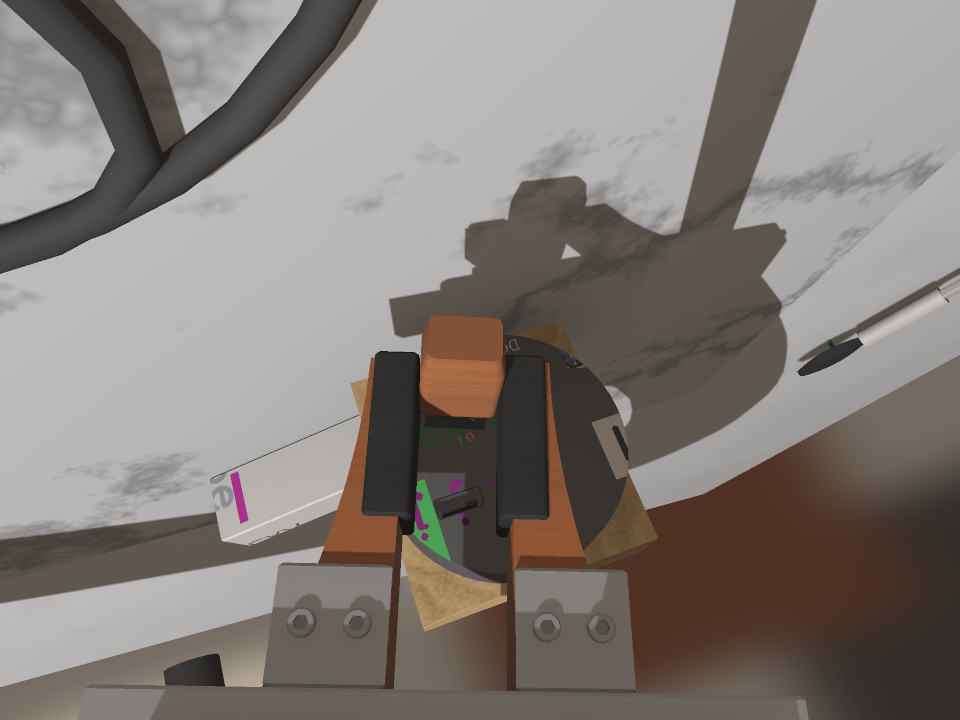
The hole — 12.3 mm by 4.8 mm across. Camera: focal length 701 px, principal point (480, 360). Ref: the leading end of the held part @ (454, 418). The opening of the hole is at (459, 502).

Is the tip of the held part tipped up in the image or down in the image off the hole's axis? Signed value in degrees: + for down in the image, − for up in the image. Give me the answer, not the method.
1

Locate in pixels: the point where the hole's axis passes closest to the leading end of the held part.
(463, 438)

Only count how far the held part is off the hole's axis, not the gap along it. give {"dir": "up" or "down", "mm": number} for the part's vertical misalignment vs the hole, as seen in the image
{"dir": "up", "mm": 4.3}

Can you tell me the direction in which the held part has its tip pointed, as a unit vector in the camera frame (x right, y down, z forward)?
[-0.08, 0.44, 0.89]

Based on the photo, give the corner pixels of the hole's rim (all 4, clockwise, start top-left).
(434, 501), (477, 486), (483, 503), (439, 518)

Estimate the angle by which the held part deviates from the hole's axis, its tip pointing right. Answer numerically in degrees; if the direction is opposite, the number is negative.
-2

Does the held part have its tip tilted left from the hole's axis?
yes

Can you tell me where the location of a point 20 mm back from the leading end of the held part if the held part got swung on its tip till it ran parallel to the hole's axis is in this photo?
(455, 378)

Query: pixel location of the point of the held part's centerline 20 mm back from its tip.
(460, 376)

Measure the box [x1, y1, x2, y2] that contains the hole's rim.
[434, 486, 483, 518]

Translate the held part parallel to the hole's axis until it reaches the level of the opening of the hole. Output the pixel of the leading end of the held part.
(452, 486)

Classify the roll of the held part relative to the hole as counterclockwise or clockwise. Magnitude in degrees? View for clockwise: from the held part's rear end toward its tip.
20° clockwise

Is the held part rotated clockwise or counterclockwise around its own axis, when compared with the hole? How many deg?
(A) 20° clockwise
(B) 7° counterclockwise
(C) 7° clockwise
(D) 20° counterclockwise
A
